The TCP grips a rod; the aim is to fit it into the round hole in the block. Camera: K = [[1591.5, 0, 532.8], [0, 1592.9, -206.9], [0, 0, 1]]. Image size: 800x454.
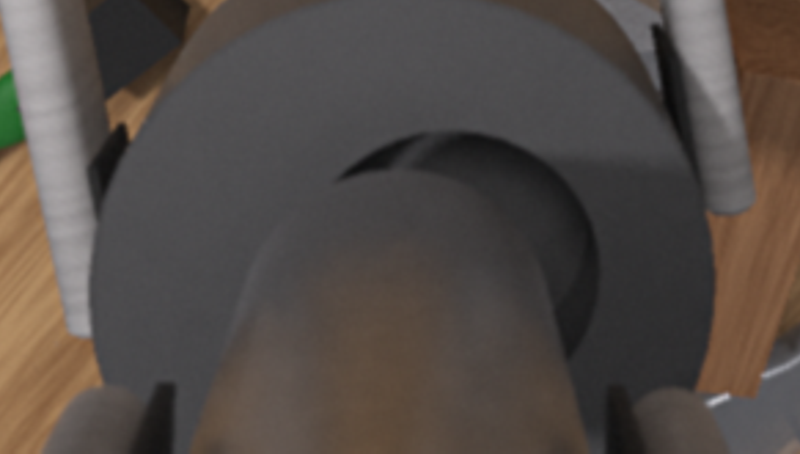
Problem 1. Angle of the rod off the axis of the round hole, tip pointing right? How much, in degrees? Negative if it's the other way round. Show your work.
Tip at (395, 324)
20 mm back along its center line: (392, 407)
If it were straight, that would be at (389, 433)
The difference has a component of 2.9 px right
At about 12.01 px/mm, that's 2.9 / 12.01 = 0.2 mm
Its rear end leans asin(0.2 / 20) = 1° that way, so its tip points left
Answer: -1
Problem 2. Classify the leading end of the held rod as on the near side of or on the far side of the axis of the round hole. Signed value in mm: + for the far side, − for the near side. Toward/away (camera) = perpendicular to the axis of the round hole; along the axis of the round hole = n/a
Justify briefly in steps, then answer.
Tip at (395, 324), round hole at (449, 276)
Gap along the axis ≈ 12.4 mm
Pushed straight in, it lands at (398, 269)
Its miss has a component of 6.9 px to the near side
Scale that way ≈ 9.2 px/mm
Offset = 6.9 / 9.2 = 0.8 mm
Answer: -0.8
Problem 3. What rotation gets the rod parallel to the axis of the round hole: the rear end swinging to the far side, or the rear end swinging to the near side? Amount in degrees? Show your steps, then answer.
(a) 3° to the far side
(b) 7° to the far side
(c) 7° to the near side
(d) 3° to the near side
If it were straight, the rod would be seen about 26° from end-on
It's seen about 19° from end-on
Its rear end leans 26 - 19 = 7° to the near side, so its tip points to the far side
Answer: b
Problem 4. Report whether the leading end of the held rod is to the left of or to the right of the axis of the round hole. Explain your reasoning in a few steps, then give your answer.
Tip at (395, 324), round hole at (449, 276)
Gap along the axis ≈ 12.4 mm
Pushed straight in, it lands at (398, 269)
Its miss has a component of 51.1 px left
Scale that way ≈ 9.64 px/mm
Offset = 51.1 / 9.64 = 5.3 mm
Answer: Left
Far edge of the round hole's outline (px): (446, 419)
